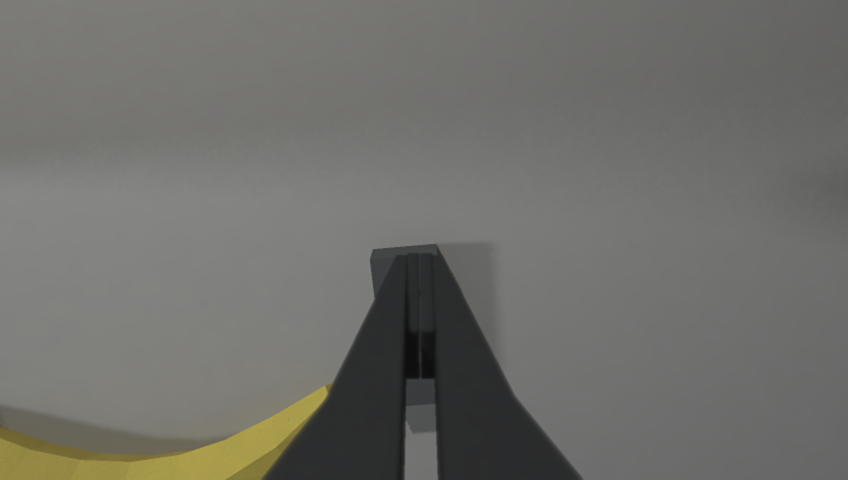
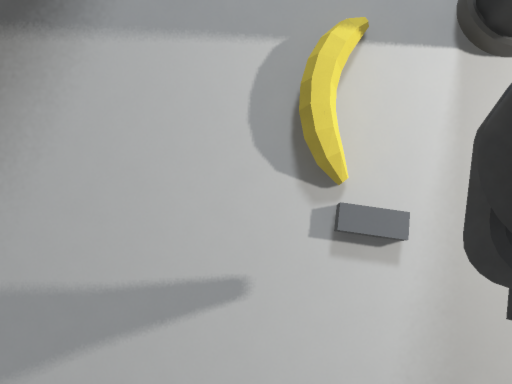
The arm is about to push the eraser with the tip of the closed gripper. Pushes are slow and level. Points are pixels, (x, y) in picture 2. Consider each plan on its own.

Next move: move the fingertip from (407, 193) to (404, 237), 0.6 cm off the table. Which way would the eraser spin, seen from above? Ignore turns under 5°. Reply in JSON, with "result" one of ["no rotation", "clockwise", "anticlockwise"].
{"result": "clockwise"}

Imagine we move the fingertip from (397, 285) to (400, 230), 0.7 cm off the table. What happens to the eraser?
It slides, and turns counterclockwise by about 20° (seen from above).

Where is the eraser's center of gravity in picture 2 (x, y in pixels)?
(371, 221)
